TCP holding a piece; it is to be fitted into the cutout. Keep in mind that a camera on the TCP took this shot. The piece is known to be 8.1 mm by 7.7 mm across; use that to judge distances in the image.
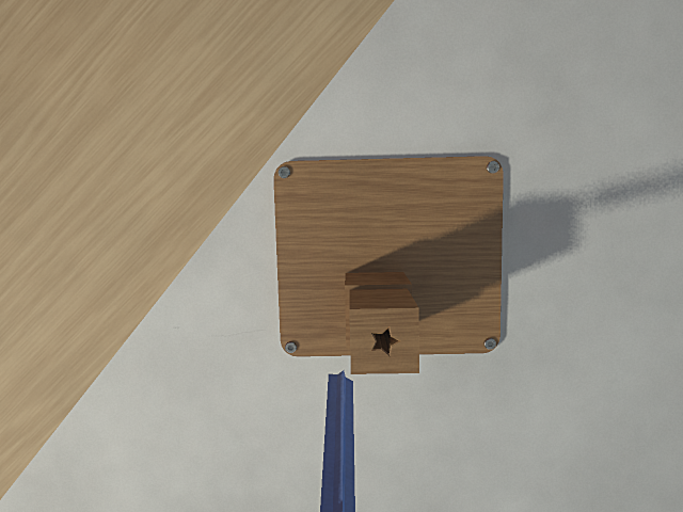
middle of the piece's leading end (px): (339, 380)
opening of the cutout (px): (384, 341)
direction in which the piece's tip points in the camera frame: [0.01, -0.38, 0.92]
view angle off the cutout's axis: 18 degrees
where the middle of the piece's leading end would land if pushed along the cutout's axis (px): (340, 352)
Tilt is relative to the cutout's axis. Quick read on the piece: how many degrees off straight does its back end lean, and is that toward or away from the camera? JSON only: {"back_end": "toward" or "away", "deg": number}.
{"back_end": "away", "deg": 15}
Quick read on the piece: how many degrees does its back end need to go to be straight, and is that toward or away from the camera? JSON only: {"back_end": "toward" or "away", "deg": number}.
{"back_end": "toward", "deg": 15}
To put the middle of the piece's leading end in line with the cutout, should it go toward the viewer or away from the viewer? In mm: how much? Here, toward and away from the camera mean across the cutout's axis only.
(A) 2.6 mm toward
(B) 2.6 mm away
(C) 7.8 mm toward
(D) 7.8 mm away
A
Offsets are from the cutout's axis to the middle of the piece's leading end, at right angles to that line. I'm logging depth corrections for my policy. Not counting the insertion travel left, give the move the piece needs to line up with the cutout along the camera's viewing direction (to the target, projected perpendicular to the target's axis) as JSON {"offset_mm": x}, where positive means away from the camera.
{"offset_mm": -2.6}
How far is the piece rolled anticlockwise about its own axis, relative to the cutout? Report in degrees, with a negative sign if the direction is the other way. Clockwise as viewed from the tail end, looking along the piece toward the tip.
-3
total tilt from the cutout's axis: 15 degrees
